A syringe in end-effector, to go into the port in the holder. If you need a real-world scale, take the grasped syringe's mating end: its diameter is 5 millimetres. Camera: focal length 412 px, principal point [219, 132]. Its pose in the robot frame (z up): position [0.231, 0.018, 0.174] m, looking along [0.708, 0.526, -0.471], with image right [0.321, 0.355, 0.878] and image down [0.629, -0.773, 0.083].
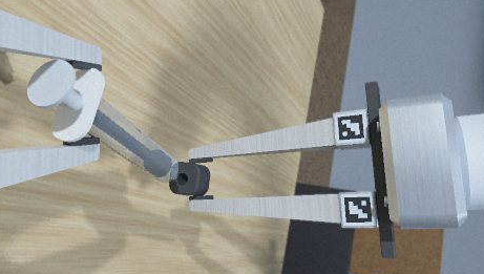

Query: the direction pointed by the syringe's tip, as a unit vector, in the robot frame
[0.95, 0.27, -0.13]
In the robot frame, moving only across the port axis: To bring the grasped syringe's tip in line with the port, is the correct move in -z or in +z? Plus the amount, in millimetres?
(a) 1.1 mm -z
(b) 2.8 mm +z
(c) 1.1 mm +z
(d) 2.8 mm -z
d
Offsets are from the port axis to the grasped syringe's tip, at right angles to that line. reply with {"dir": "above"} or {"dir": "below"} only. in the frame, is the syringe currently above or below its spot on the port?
{"dir": "above"}
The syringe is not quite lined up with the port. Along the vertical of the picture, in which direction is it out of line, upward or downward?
Upward
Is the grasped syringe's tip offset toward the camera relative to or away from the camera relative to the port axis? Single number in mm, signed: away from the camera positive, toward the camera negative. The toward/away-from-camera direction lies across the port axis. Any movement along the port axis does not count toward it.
-2.8
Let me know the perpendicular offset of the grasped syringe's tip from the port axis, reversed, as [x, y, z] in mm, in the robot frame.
[0.4, -1.3, -2.8]
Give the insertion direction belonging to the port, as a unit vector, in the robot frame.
[0.87, 0.49, -0.08]
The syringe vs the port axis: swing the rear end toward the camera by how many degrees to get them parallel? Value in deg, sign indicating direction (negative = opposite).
-3.3
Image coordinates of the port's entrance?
[182, 179]
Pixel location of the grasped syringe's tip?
[174, 175]
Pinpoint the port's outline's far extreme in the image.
[177, 178]
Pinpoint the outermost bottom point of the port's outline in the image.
[181, 185]
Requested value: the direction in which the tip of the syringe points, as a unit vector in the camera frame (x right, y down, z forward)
[0.29, 0.38, 0.88]
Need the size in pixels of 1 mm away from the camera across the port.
1.5
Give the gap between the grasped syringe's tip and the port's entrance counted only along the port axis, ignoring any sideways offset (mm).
15.4 mm
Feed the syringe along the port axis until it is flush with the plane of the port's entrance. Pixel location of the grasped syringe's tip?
[186, 177]
